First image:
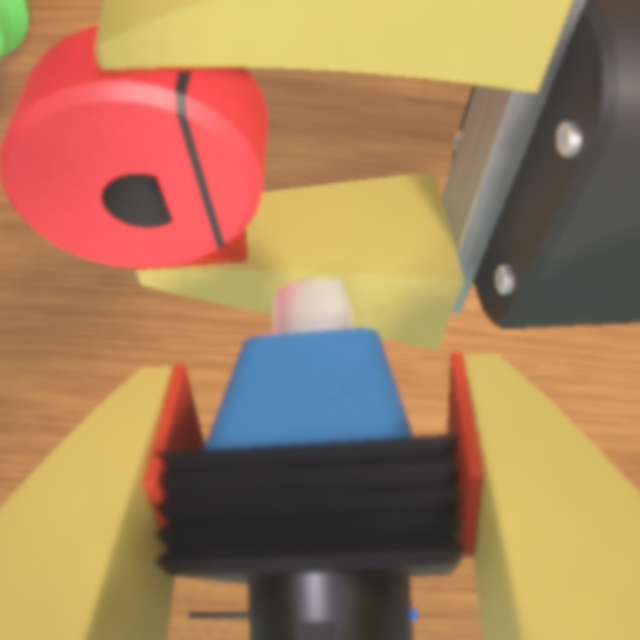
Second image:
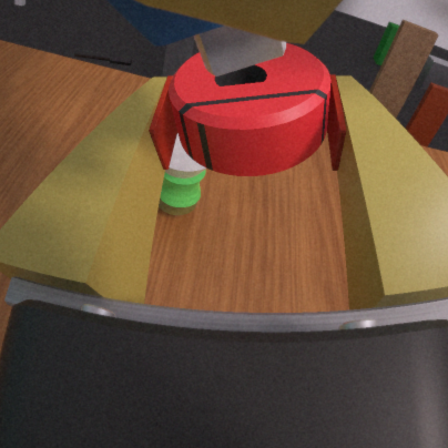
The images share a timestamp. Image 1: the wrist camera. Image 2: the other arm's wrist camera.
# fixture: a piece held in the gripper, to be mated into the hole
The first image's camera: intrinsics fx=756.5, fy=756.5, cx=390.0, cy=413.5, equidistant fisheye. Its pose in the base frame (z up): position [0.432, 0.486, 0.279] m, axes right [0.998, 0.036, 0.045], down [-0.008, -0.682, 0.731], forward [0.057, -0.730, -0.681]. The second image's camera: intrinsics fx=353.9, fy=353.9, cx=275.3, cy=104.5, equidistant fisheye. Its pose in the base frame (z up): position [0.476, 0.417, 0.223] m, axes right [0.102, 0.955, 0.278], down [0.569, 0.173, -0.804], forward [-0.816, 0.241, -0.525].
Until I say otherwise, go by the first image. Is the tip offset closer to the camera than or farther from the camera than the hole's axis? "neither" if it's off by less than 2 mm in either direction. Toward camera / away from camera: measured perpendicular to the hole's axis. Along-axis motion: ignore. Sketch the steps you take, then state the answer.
The first image: tip at x=320, y=296, hole at x=142, y=201
The second image: tip at x=245, y=55, hole at x=240, y=76
Let g be the gap along the axis, d the offset away from the first image's camera, and s the offset to the right in the first image
s ≈ 26.5 mm
In the first image it looks 8.0 mm out along the axis: 0.76 g + 0.64 d - 0.1 s = 8.0
In the second image it looks 1.0 mm across the axis (right is positive): -0.98 d - 0.22 s = 1.0
Solving: g = 19.9 mm, d = -7.0 mm
Answer: Closer
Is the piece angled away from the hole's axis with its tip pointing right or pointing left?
Left
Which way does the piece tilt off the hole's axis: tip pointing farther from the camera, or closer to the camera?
Closer
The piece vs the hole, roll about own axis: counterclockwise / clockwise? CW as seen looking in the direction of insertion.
Counterclockwise
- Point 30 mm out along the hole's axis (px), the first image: x=113, y=376
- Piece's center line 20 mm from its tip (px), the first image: x=324, y=445
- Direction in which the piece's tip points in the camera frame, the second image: [0.21, 0.77, 0.60]
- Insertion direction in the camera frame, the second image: [0.02, 0.81, 0.58]
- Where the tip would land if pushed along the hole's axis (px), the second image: x=253, y=152
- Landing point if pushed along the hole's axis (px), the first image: x=321, y=186
